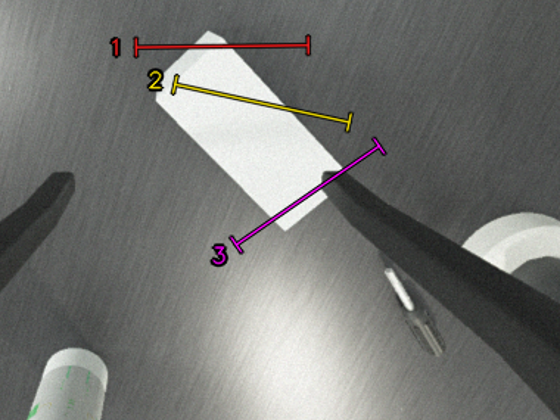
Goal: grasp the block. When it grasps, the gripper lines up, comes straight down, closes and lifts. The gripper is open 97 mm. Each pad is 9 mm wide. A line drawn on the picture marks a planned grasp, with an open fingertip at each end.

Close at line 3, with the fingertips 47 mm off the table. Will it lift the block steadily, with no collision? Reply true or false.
false
